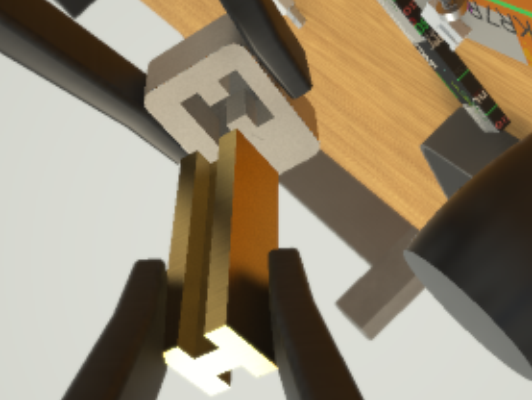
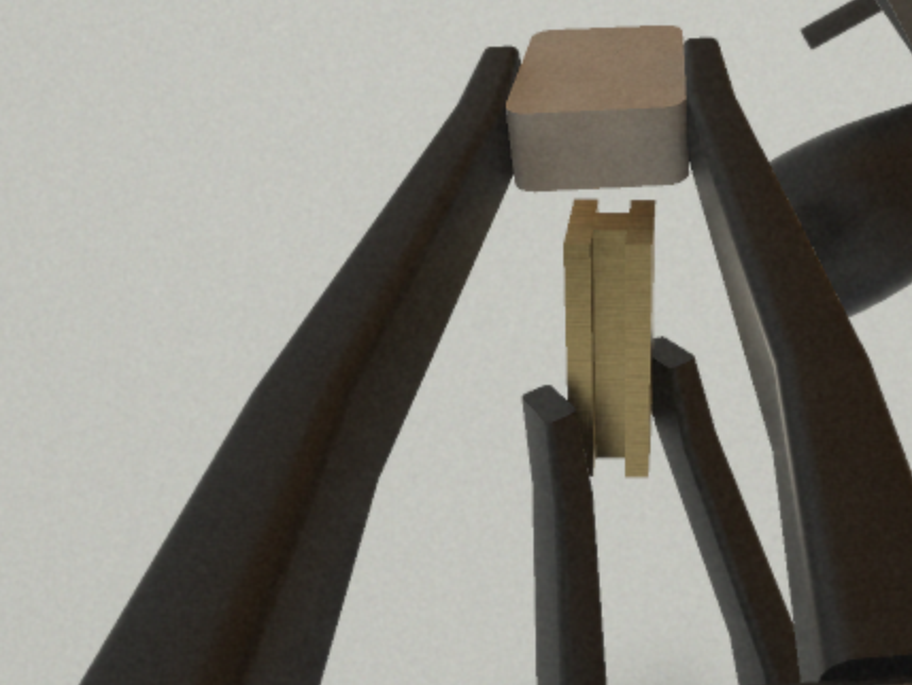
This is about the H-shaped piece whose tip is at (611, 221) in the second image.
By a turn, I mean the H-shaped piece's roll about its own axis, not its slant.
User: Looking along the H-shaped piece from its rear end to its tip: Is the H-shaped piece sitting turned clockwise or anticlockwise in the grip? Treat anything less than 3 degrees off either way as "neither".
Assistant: anticlockwise
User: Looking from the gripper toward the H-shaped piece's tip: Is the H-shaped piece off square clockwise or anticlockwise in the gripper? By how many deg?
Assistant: anticlockwise, 31 degrees
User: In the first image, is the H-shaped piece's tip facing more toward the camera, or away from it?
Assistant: away
